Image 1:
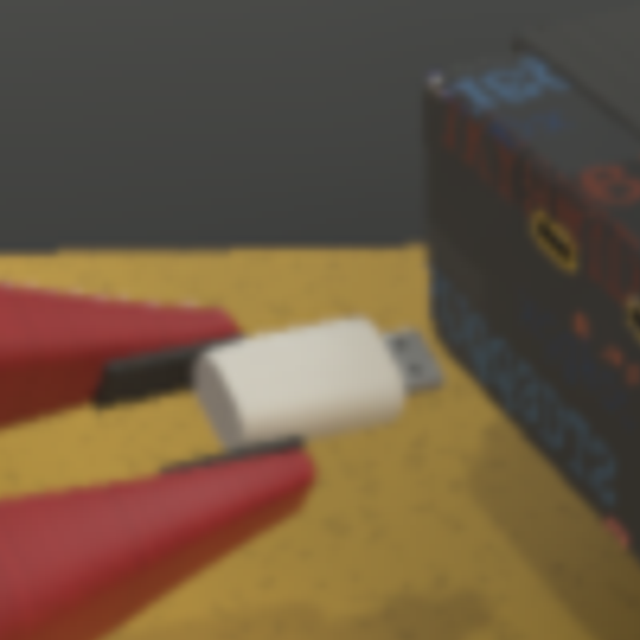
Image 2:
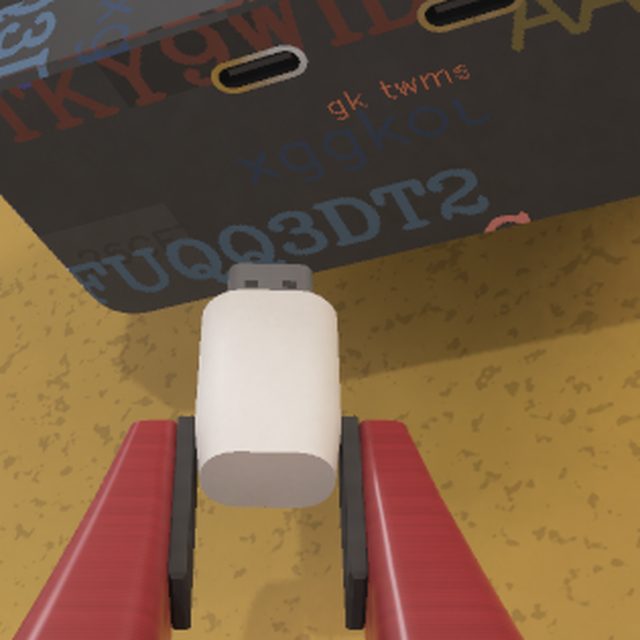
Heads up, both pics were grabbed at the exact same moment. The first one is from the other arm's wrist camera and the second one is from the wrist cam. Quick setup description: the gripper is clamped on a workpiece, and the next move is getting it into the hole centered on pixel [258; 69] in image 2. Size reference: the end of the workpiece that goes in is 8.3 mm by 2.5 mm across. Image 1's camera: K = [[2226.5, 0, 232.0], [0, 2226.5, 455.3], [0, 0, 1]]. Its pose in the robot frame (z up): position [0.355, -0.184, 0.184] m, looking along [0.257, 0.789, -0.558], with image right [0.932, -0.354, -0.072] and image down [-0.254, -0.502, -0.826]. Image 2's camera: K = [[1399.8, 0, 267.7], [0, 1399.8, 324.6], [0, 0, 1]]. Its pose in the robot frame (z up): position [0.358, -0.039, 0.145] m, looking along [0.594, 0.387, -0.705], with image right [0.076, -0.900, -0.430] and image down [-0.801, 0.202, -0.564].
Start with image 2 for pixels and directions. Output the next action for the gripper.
Tilt the workpiece's back end 3 degrees to the left and 12 degrees further from the camera, pivoting on its tip. Roll it 26 degrees anticlockwise, as seen from its back end. Move the workpiece 3.2 mm to the left and 13.8 mm nearer to the camera. Then slide it straight in.
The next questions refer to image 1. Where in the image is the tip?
(428, 358)
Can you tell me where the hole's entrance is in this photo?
(554, 241)
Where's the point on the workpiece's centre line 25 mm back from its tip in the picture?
(237, 398)
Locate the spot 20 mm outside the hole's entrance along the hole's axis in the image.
(389, 283)
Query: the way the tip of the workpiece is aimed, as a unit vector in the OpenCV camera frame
[0.87, -0.19, 0.45]
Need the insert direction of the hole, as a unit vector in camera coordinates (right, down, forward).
[0.93, -0.25, 0.26]
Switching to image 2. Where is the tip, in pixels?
(270, 272)
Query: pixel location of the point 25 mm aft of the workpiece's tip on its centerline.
(267, 458)
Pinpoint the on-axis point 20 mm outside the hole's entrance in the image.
(240, 226)
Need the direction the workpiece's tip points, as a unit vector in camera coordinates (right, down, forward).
[0.01, -0.67, 0.75]
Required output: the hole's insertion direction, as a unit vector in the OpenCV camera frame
[0.08, -0.80, 0.59]
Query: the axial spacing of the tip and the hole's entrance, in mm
13.7 mm
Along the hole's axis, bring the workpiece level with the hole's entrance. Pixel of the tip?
(280, 170)
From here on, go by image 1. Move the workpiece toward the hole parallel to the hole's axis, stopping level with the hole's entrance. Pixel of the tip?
(537, 329)
